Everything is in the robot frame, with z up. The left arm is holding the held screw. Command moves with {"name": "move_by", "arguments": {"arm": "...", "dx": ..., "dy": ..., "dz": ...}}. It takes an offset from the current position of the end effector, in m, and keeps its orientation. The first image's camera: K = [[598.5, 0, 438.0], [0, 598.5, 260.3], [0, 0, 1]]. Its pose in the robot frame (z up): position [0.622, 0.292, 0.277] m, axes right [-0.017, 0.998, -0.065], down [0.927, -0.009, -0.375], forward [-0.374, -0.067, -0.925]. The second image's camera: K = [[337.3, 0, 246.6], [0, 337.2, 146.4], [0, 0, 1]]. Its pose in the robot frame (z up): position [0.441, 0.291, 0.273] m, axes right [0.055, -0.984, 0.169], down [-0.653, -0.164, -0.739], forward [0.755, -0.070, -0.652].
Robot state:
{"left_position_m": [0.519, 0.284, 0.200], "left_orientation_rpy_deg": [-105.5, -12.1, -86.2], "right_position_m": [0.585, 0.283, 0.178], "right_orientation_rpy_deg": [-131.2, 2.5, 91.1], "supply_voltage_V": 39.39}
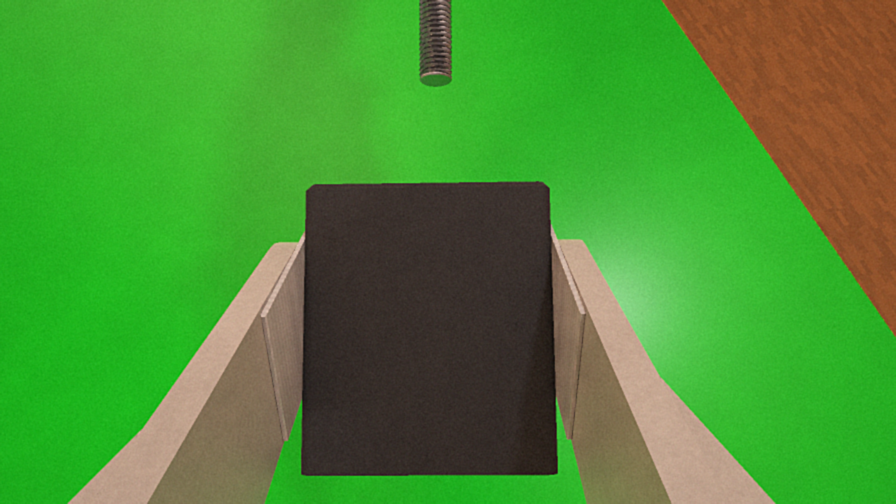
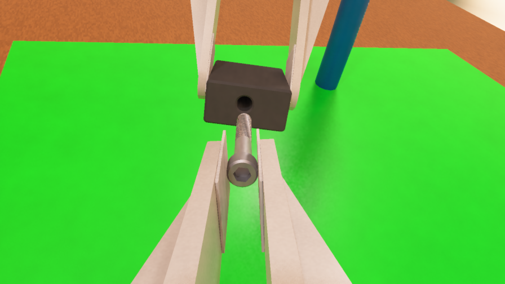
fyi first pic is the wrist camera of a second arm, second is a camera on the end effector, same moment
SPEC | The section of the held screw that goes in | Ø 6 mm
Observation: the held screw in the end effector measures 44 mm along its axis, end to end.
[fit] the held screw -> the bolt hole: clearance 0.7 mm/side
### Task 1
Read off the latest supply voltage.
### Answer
39.39 V
